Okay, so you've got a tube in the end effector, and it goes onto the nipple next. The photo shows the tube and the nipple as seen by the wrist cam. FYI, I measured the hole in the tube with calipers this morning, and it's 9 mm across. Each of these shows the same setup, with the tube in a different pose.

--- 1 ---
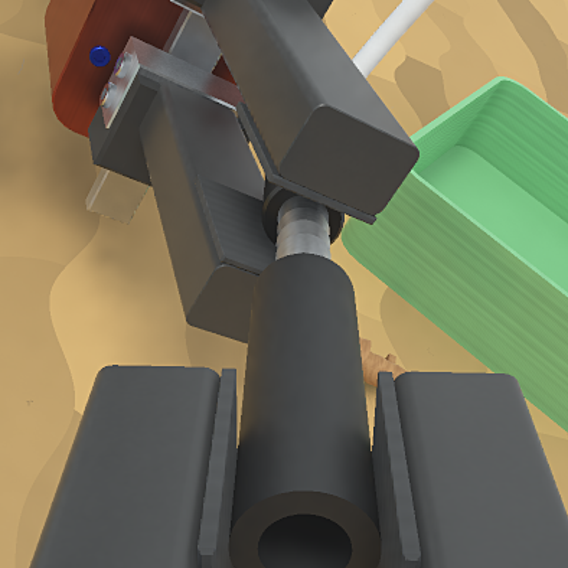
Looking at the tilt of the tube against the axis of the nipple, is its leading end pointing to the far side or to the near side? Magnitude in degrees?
0°
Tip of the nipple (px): [303, 272]
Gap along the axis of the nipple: 8 mm

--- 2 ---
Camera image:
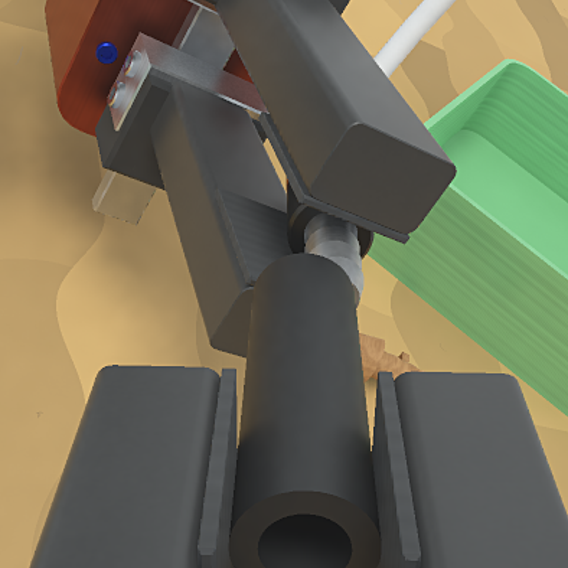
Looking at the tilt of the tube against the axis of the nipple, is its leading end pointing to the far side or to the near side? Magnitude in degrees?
2° to the far side
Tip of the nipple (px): [336, 298]
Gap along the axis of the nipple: 0 mm

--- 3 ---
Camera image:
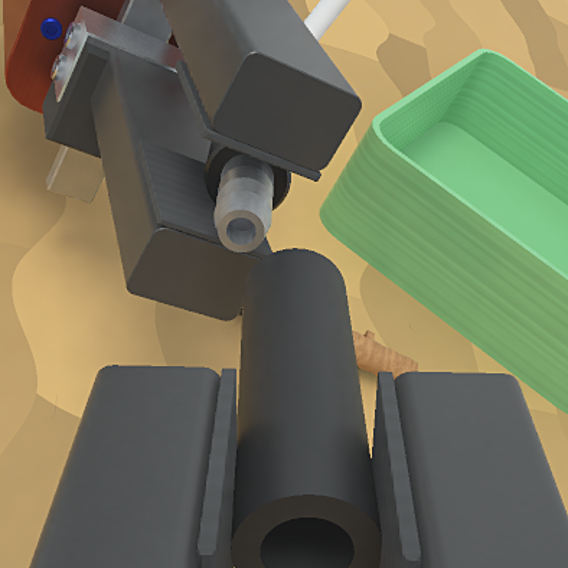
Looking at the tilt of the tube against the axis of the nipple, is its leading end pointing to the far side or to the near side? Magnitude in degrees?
1° to the near side
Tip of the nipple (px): [241, 231]
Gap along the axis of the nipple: 5 mm

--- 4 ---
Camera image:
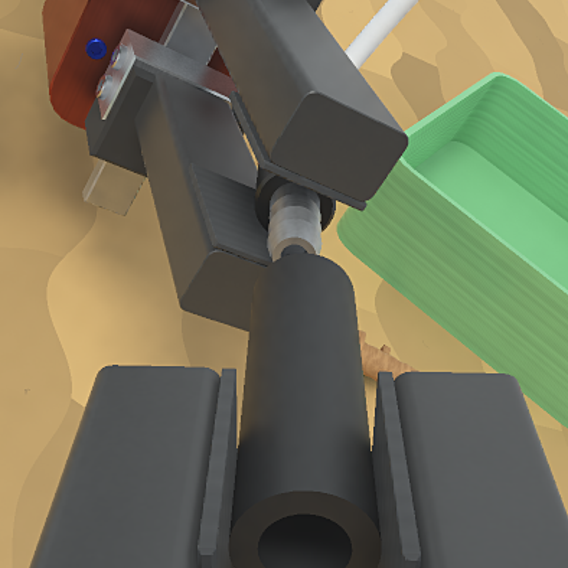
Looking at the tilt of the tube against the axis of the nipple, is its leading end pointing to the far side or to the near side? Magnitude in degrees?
0°
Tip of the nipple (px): [294, 257]
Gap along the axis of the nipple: 11 mm

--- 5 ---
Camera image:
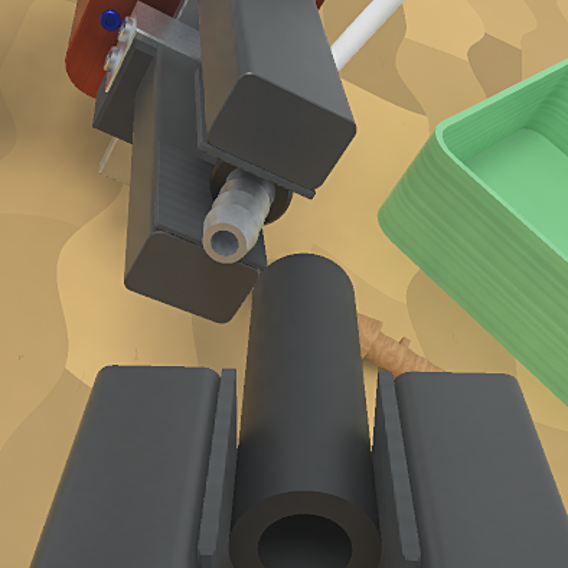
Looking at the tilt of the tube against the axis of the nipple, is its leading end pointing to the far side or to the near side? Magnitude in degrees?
4° to the far side
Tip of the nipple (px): [224, 243]
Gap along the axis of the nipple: 7 mm

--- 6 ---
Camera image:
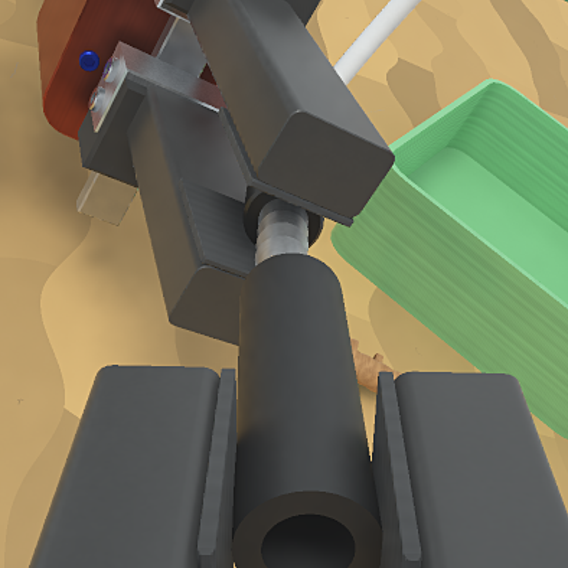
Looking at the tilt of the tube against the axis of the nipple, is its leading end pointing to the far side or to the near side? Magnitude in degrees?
0°
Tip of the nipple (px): [281, 273]
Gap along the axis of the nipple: 11 mm

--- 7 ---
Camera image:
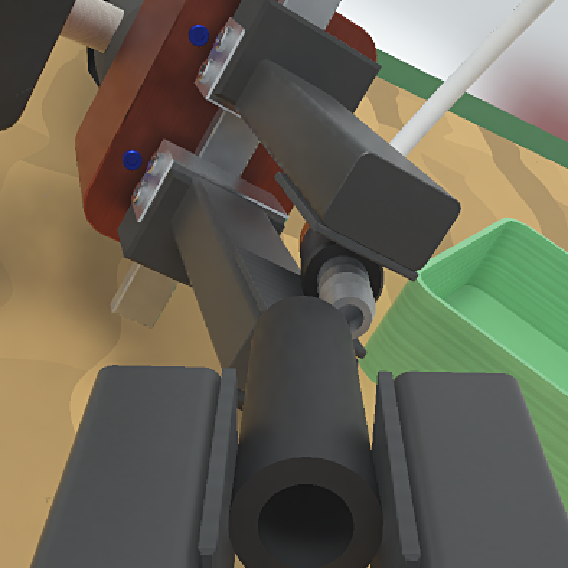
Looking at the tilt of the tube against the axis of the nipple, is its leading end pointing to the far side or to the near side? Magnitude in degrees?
0°
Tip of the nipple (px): [349, 318]
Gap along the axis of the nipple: 4 mm

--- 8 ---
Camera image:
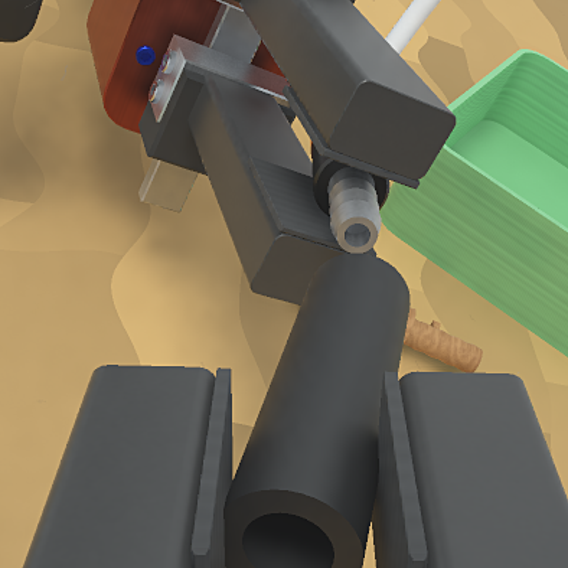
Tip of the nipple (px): [357, 235]
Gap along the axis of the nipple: 24 mm
